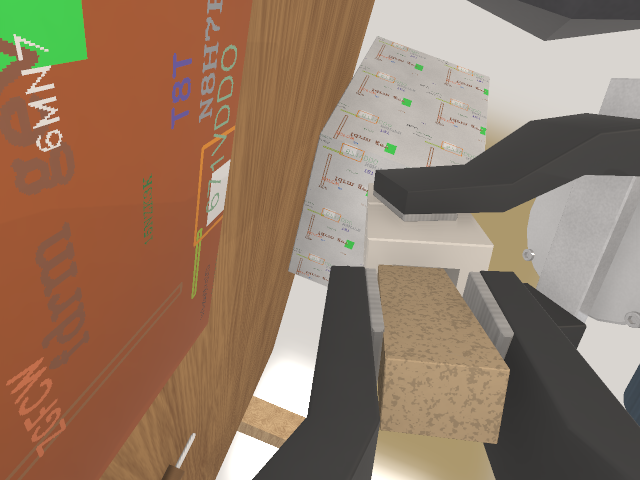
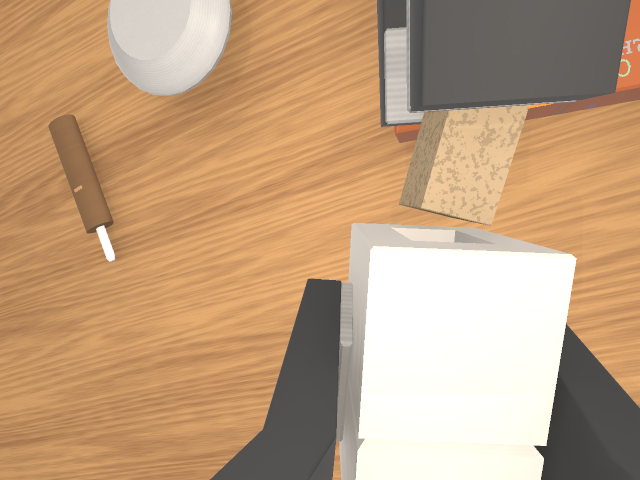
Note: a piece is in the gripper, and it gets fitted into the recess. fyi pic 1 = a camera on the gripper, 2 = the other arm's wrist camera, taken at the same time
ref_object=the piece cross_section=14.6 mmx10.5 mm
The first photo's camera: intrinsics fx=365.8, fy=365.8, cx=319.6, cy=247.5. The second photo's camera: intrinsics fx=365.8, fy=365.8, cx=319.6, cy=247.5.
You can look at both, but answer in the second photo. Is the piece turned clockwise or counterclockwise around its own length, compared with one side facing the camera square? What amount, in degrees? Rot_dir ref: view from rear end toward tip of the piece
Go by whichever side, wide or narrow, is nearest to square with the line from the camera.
19° counterclockwise

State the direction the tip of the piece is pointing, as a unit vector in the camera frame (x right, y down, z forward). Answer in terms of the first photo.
[0.13, -0.24, 0.96]

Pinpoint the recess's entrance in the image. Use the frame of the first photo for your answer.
x=422, y=287

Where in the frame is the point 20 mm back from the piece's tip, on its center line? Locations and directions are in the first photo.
x=419, y=326

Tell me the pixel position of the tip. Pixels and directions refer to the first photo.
x=408, y=287

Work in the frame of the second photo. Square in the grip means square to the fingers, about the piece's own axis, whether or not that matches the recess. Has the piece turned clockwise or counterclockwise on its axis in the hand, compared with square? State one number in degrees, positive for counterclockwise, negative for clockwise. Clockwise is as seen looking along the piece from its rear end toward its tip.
0

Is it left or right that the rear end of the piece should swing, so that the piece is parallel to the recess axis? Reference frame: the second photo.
Left

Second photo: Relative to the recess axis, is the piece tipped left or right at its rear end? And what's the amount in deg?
11° right

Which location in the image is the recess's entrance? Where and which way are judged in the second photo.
x=436, y=234

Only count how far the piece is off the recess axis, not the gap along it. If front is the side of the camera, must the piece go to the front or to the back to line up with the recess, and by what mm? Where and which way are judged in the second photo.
To the front, 4.0 mm.

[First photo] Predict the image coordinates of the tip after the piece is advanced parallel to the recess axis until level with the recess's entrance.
x=407, y=281

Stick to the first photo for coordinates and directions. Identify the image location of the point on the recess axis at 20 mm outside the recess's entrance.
x=436, y=342

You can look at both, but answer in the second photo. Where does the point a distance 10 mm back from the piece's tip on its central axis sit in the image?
x=457, y=152

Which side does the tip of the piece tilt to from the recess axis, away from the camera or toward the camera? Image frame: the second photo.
Toward

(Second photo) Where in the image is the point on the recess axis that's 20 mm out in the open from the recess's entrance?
x=449, y=97

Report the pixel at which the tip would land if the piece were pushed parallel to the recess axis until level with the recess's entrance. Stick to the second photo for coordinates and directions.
x=437, y=232

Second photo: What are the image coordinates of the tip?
x=439, y=214

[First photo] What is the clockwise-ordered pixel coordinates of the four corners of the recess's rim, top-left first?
x=392, y=264, x=460, y=269, x=451, y=309, x=388, y=304

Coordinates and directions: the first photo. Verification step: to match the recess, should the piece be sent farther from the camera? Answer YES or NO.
YES

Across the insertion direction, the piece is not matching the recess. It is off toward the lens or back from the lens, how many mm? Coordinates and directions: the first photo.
Toward the lens, 2.4 mm.
